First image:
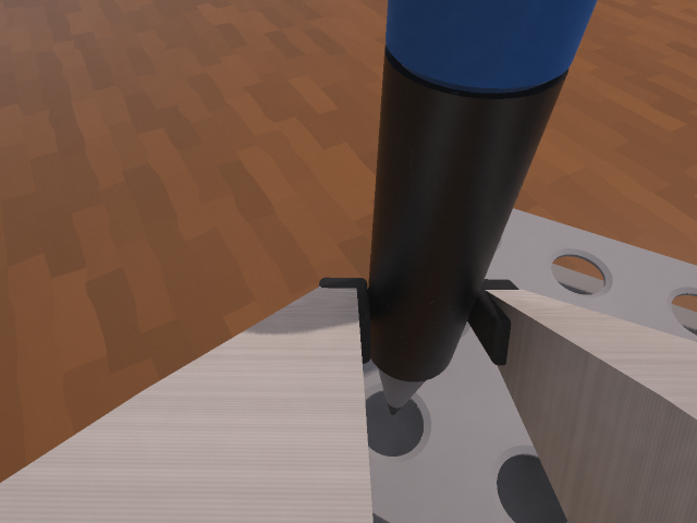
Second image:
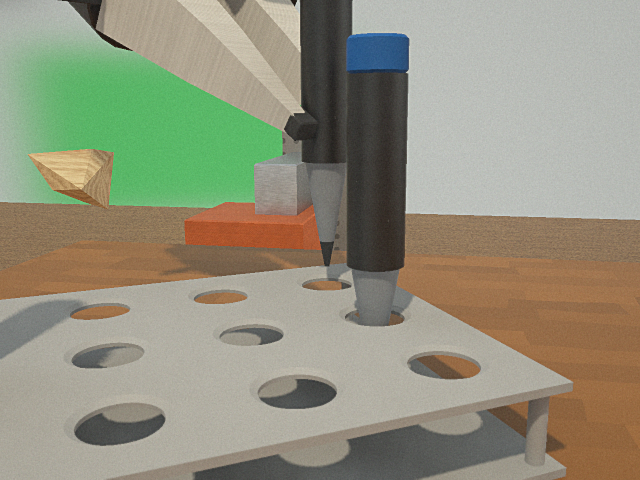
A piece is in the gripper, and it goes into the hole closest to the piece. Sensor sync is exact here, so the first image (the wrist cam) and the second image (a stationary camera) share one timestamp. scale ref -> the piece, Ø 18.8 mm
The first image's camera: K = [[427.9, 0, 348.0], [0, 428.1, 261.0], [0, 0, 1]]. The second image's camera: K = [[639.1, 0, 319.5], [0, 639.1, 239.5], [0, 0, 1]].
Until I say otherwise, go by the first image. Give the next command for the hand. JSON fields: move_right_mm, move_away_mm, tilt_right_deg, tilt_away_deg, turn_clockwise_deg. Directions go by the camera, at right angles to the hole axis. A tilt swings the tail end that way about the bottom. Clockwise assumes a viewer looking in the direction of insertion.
{"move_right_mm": 0.0, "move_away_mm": -0.2, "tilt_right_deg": 0, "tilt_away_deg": 0, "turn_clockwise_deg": 0}
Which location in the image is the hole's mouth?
(391, 420)
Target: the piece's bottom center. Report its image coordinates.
(393, 411)
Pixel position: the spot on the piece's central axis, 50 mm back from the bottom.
(414, 315)
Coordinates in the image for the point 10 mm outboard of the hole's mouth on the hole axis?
(393, 407)
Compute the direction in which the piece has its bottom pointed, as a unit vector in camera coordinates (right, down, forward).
[-0.01, 0.64, 0.77]
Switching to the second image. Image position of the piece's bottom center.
(327, 266)
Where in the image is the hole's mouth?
(326, 281)
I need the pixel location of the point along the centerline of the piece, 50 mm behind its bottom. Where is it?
(326, 135)
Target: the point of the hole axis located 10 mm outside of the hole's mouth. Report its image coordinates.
(326, 256)
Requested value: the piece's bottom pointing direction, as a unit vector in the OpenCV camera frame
[0.01, 0.98, 0.22]
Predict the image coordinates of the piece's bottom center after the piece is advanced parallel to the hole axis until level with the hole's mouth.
(327, 281)
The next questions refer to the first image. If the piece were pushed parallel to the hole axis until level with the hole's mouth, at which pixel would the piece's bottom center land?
(391, 419)
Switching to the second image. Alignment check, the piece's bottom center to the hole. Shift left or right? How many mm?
left, 0.1 mm
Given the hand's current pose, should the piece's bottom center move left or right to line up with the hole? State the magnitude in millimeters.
left, 0.1 mm
